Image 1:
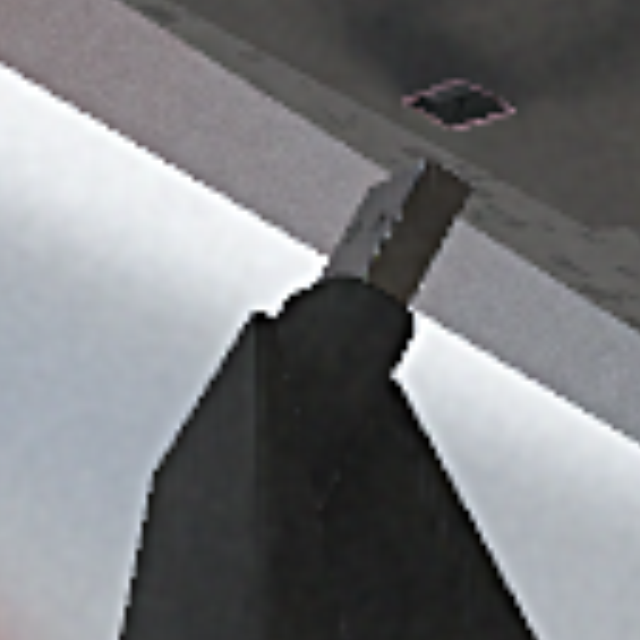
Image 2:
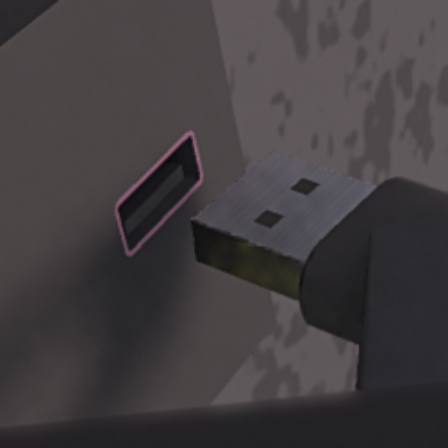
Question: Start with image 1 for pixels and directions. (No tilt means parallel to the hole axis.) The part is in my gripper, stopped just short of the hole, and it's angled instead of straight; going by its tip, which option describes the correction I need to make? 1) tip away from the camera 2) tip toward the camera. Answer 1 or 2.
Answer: 2
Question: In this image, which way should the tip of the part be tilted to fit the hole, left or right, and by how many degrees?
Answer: Left, 4.3 degrees
